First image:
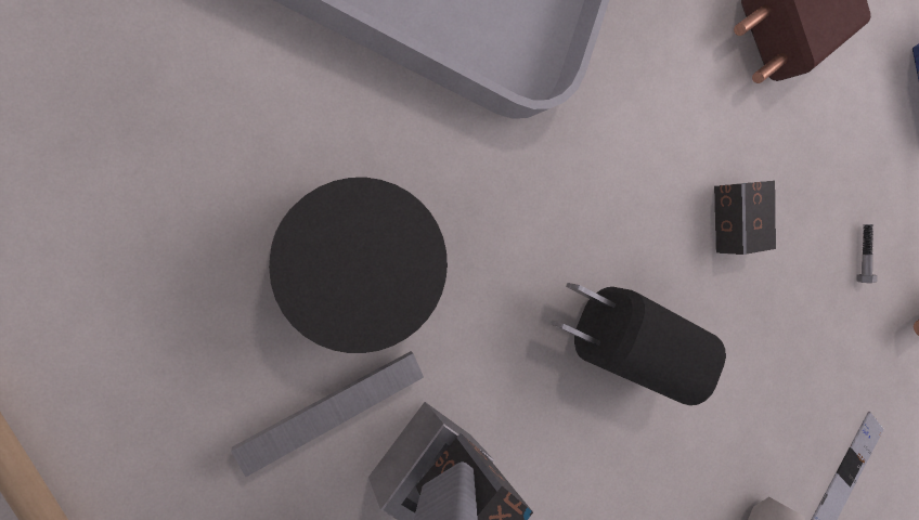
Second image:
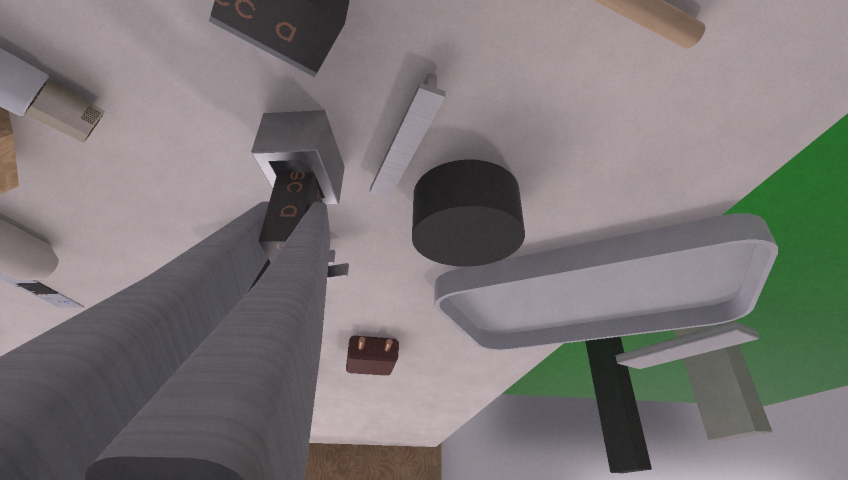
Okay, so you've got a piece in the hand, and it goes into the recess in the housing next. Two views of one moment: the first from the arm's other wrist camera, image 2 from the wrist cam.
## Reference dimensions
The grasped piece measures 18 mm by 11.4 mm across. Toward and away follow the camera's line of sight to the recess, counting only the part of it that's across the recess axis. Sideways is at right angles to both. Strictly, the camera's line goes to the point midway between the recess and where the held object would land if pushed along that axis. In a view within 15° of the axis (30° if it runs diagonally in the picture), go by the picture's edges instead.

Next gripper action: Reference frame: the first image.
Twist the piece 4° counterclockwise, as seen from its rear end. Move the piece 4.6 mm left and 1.3 mm to the far side. Then slide it straight in.
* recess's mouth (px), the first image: [440, 484]
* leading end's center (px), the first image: [452, 470]
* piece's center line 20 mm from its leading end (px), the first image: [480, 515]
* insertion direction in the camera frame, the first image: [-0.37, -0.07, 0.93]
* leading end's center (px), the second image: [302, 191]
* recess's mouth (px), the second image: [298, 180]
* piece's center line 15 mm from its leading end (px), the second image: [294, 227]
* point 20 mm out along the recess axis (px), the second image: [286, 232]
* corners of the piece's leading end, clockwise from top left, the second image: [277, 172], [313, 172], [324, 208], [292, 207]
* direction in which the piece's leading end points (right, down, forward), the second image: [0.01, -0.83, 0.56]
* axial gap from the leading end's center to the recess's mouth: 0.5 mm
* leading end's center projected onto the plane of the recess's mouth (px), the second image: [302, 189]
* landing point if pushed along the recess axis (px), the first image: [451, 469]

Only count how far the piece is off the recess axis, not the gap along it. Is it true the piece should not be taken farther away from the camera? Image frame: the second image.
Yes

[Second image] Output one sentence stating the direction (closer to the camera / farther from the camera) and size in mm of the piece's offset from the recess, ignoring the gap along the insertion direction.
The piece is 4.4 mm farther from the camera.
